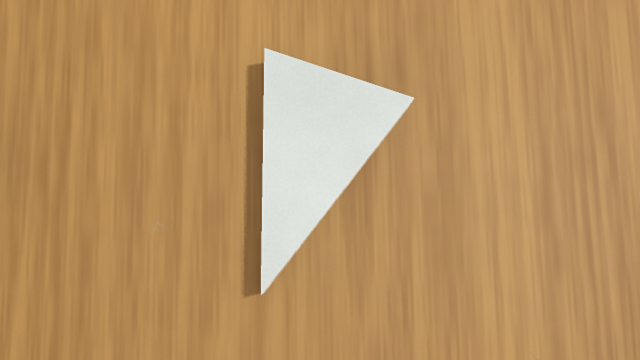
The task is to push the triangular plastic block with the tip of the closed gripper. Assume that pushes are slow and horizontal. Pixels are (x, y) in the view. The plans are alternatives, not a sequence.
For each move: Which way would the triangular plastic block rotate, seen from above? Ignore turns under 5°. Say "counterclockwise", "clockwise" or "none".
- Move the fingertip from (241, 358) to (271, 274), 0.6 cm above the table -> none
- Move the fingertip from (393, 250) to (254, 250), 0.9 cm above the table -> clockwise
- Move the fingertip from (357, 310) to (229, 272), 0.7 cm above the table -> clockwise
